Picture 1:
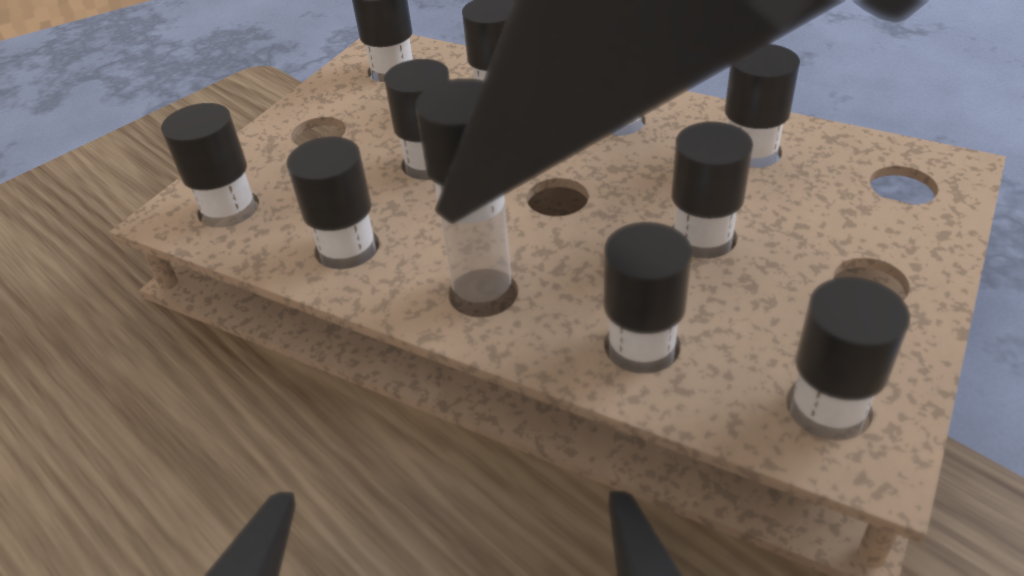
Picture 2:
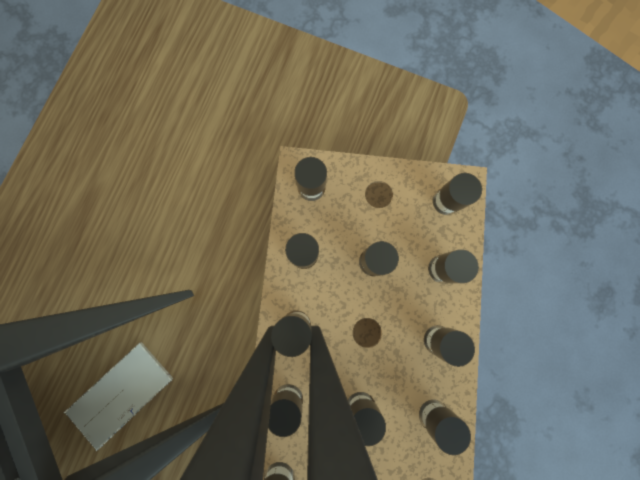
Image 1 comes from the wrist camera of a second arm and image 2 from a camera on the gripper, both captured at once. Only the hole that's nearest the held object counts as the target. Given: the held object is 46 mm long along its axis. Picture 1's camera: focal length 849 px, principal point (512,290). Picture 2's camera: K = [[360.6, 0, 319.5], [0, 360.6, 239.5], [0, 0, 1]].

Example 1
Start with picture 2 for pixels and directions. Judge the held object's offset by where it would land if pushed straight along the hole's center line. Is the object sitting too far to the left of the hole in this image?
No
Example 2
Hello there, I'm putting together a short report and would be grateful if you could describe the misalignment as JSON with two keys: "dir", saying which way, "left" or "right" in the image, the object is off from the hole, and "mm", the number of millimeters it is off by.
{"dir": "right", "mm": 0.7}
